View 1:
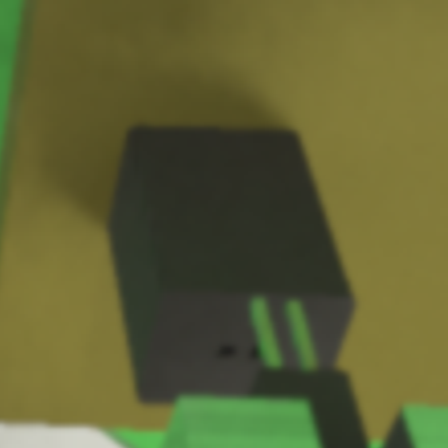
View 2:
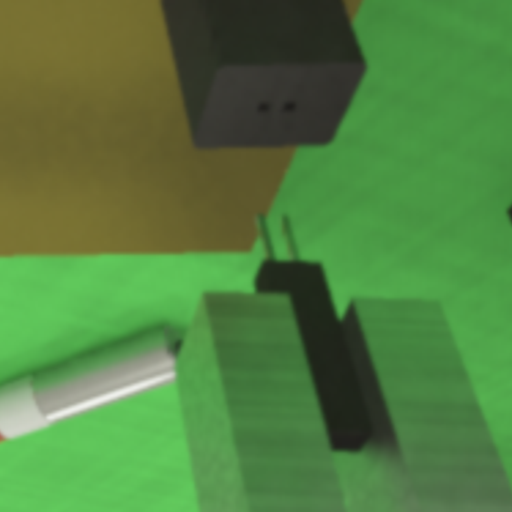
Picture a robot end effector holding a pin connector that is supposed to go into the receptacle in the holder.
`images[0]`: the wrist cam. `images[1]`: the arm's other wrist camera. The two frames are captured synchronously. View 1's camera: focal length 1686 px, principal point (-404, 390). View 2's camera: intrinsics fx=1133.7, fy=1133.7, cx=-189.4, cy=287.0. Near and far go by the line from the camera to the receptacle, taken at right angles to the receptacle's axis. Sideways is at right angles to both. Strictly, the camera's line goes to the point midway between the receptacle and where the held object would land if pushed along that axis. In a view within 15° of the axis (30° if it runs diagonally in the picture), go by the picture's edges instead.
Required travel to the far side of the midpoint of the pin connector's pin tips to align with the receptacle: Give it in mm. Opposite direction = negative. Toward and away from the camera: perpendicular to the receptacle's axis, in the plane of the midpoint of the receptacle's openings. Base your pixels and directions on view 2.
-10.0
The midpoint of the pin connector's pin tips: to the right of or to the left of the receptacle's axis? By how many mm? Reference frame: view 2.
Left, 3.4 mm
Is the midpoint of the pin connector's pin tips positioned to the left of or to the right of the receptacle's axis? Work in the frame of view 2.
Left
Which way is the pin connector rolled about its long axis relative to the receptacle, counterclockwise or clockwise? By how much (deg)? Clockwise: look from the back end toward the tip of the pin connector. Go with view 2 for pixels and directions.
Unclear from this view: somewhere between 8° clockwise and 24° counterclockwise. I'd look again from closer, or from another side.
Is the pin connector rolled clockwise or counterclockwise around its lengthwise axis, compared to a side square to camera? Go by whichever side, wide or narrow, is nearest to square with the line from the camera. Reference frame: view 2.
Clockwise
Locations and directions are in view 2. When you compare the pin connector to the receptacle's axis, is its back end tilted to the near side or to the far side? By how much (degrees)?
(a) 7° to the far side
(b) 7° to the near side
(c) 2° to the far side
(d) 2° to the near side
b
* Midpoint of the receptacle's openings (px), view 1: (242, 352)
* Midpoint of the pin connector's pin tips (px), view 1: (274, 303)
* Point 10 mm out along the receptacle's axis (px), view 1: (264, 438)
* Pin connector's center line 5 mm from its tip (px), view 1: (287, 353)
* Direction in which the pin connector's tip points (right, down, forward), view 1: [0.07, -0.75, 0.65]
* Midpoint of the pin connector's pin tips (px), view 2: (271, 216)
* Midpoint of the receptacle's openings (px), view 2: (276, 107)
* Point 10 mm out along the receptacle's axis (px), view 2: (298, 180)
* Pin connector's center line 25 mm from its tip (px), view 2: (323, 403)
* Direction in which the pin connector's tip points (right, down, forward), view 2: [0.07, -0.75, 0.65]
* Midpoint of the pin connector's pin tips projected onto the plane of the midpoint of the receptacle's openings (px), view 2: (259, 172)
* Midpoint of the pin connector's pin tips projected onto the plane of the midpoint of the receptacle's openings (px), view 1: (259, 250)
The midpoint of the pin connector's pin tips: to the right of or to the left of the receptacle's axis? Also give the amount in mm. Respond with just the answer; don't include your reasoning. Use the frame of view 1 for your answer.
Right, 3.1 mm
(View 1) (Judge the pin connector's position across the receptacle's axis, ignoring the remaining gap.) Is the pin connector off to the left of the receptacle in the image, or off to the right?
It's off to the right.
